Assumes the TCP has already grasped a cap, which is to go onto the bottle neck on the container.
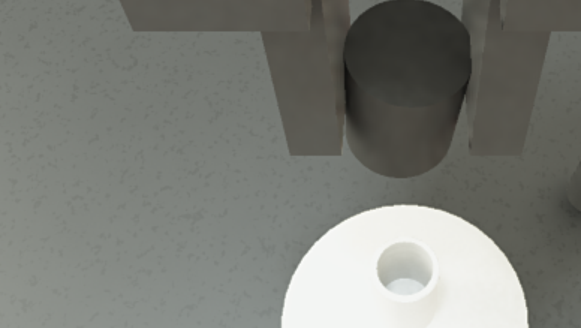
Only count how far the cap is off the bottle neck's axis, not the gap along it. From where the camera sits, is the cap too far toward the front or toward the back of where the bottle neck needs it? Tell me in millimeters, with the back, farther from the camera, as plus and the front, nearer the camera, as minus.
+7.9 mm
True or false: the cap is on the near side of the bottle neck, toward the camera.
False
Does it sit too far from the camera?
Yes.
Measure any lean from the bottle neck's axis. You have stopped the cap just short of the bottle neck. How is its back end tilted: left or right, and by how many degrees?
Right, 4°
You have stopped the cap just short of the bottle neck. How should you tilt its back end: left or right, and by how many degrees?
Left, 4°
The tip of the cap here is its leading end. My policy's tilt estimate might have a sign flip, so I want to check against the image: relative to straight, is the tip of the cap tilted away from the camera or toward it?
The tip is tilted away from the camera.
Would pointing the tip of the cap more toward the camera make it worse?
No
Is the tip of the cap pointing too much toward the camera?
No
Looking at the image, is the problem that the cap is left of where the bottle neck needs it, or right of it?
It's left of it.
